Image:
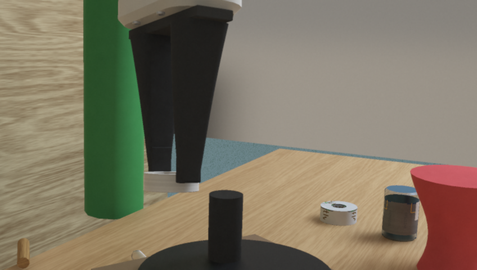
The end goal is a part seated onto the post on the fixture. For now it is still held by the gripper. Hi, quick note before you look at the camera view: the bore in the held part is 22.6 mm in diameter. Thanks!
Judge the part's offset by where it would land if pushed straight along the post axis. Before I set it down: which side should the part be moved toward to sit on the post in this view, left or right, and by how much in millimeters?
Right, 33.2 millimeters
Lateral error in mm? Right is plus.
-33.2 mm
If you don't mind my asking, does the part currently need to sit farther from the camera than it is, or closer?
farther
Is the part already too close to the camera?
Yes
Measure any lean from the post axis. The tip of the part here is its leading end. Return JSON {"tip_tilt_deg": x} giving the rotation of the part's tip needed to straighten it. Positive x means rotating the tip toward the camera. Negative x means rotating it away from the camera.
{"tip_tilt_deg": -10}
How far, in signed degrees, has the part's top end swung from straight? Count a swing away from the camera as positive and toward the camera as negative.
+10°
